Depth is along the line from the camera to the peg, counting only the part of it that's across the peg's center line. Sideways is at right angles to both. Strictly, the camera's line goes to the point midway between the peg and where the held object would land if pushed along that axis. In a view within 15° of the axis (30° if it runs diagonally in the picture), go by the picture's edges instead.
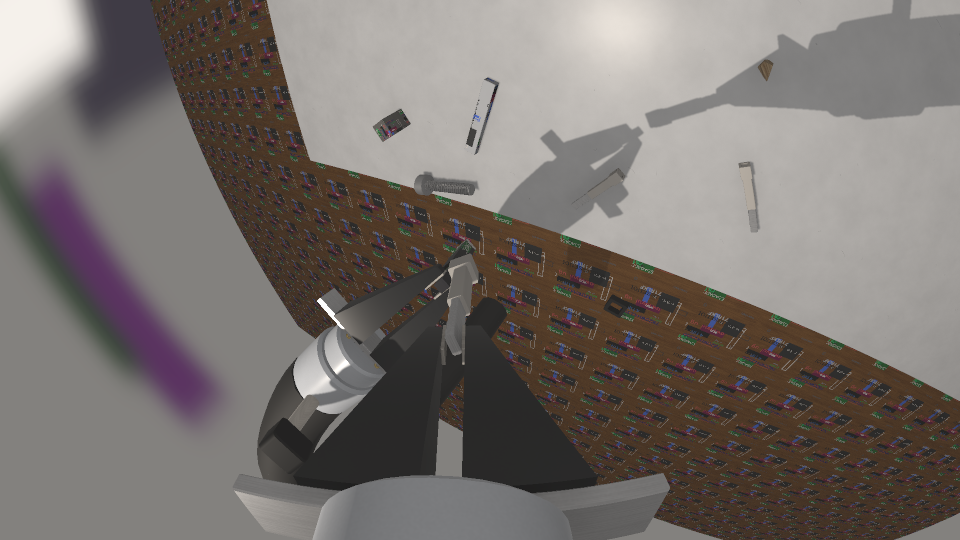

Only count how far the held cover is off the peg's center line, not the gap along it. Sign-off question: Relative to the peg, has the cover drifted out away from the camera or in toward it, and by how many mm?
In toward the camera, 21 mm
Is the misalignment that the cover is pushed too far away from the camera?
No
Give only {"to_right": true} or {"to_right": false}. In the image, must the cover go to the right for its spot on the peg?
{"to_right": false}
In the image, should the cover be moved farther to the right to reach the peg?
No
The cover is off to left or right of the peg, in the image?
Right
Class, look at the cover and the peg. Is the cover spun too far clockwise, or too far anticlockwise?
clockwise
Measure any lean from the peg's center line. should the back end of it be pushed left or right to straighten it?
left
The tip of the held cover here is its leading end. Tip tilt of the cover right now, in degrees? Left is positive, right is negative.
+7°
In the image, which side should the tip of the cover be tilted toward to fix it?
Right
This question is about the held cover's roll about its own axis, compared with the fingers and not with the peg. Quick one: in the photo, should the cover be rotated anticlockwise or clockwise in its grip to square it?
It should be rotated clockwise in its grip.
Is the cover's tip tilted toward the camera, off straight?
Yes.
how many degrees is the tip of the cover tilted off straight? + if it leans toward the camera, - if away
+2°
